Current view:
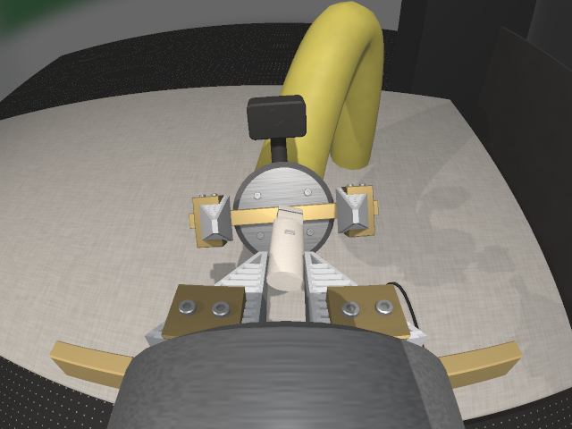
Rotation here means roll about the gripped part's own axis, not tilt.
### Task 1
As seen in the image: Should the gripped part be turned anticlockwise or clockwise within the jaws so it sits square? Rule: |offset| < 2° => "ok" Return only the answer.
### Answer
anticlockwise

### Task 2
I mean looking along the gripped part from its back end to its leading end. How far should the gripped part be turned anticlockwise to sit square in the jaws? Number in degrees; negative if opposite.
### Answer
+11

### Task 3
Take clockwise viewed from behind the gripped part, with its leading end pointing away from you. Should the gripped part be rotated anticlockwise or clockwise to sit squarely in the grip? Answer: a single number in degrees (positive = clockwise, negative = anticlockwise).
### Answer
-11
